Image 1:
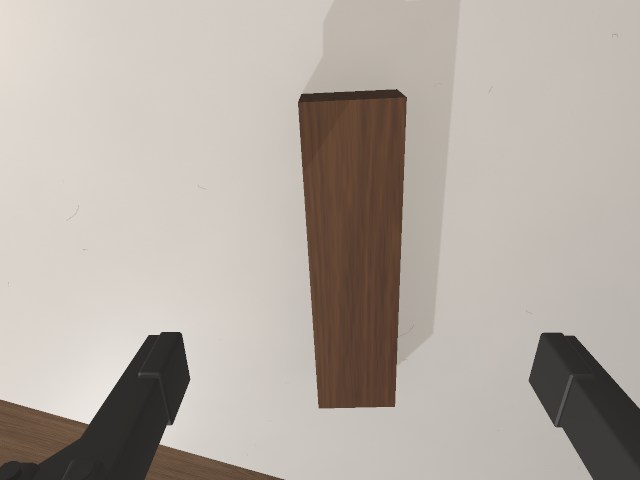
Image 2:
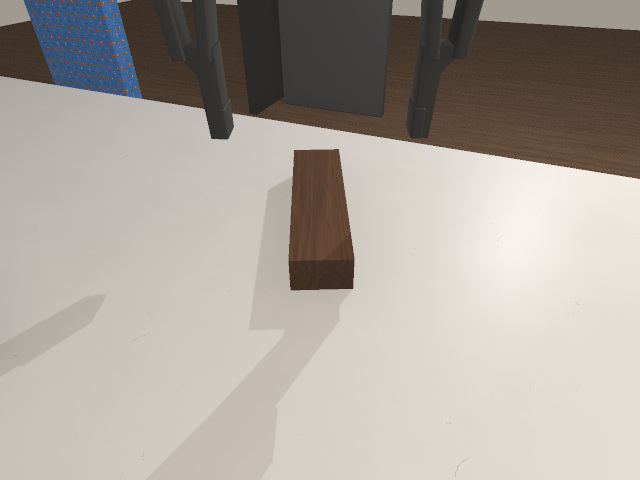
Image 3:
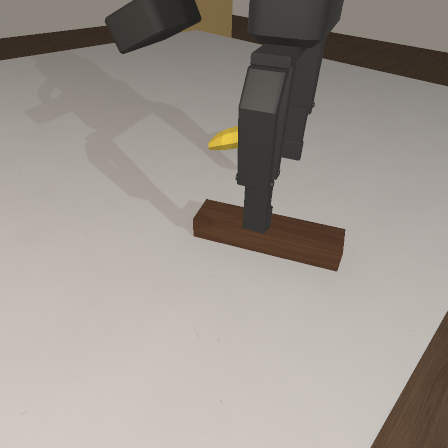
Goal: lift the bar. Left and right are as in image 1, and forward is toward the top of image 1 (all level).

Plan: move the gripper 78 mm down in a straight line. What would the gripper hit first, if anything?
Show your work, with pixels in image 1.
Path of the gripper's tip: (359, 356) to (348, 245)
Height above the table: 65 mm to -13 mm
After 65 mm, a finger hits the table at (470, 276).
Answer: The table
